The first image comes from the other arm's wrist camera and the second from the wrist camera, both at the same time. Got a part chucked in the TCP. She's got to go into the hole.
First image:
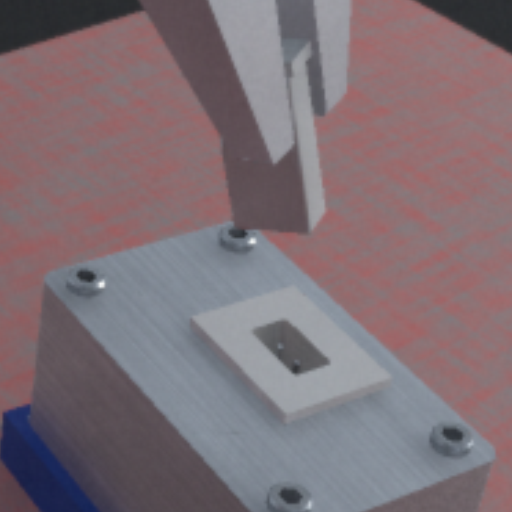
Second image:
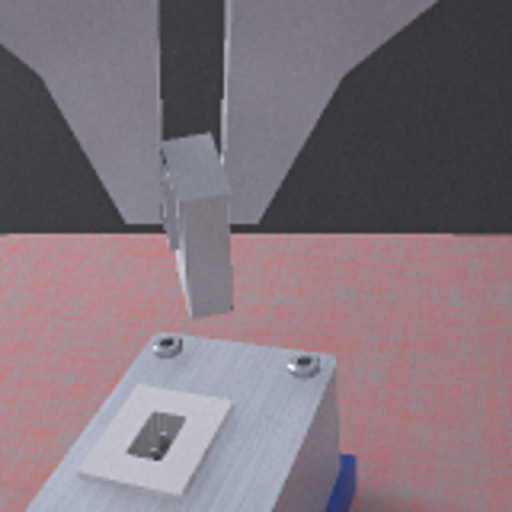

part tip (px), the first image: (279, 220)
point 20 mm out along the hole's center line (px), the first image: (313, 239)
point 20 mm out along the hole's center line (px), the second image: (136, 346)
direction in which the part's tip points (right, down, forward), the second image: [0.06, 0.65, 0.76]
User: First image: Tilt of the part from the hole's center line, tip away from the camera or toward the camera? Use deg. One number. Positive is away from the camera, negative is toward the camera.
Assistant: -3
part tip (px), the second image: (204, 289)
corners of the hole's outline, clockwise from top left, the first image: (248, 330), (285, 318), (332, 363), (294, 376)
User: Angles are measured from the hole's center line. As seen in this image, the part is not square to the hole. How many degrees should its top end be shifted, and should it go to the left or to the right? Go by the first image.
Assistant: 17 degrees, to the right
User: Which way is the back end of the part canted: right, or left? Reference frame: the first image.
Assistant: It's canted left.
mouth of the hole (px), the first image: (290, 346)
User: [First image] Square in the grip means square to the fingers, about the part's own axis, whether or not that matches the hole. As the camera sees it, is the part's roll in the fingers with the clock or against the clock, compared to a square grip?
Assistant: against the clock
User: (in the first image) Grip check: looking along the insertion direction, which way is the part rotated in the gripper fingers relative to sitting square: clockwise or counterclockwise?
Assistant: Counterclockwise
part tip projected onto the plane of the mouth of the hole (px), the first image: (246, 385)
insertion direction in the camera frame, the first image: [-0.10, 0.82, 0.56]
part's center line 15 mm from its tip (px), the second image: (199, 221)
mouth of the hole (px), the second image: (157, 435)
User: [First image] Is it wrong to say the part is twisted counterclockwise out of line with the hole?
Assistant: No
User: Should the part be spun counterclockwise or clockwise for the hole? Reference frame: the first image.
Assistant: Clockwise
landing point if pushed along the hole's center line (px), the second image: (226, 428)
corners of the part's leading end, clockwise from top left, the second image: (177, 267), (217, 259), (233, 312), (190, 321)
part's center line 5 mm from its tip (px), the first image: (275, 188)
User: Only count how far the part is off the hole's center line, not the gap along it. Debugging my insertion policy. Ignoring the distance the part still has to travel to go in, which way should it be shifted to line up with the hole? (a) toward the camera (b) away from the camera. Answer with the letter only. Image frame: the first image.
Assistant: b
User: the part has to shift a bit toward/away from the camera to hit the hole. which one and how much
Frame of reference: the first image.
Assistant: away, 11.5 mm
